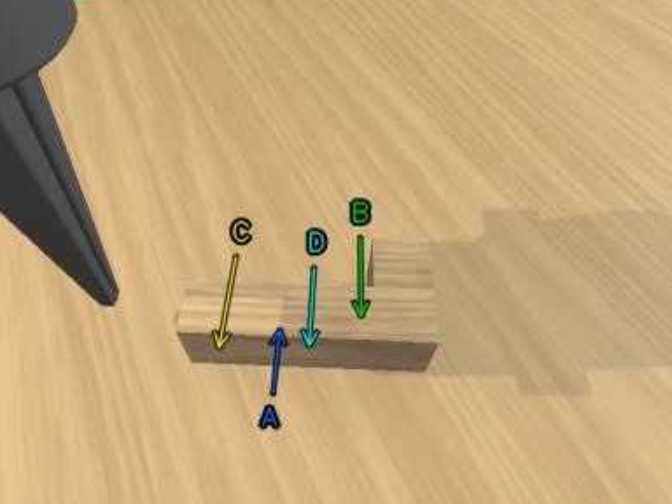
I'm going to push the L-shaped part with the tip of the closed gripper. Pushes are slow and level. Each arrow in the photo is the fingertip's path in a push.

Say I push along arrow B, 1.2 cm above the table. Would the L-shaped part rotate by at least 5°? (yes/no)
yes
